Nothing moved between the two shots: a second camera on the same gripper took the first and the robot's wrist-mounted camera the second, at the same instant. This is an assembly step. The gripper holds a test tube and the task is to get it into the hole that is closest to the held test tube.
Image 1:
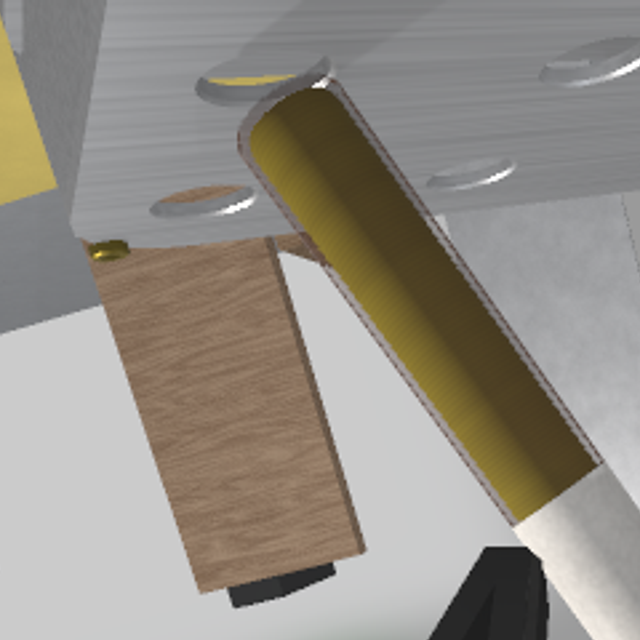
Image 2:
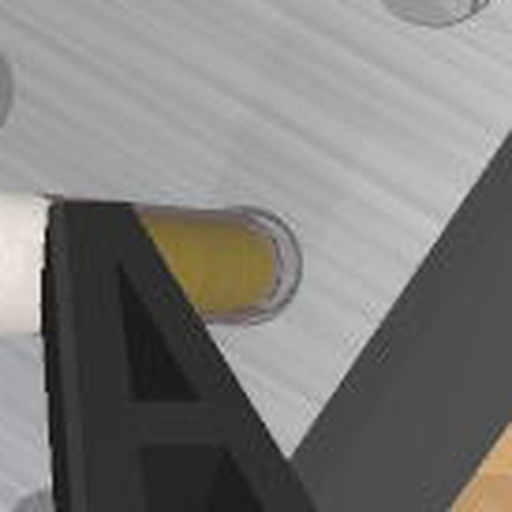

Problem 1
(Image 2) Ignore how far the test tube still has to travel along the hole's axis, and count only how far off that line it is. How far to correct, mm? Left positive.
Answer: -0.8 mm
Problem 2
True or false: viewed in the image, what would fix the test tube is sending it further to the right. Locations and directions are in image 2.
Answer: True
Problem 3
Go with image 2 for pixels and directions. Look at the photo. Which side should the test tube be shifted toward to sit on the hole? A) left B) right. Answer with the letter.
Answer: B
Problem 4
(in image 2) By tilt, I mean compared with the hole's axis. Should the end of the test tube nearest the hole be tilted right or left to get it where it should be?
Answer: left
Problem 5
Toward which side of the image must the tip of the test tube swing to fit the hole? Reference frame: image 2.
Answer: Left
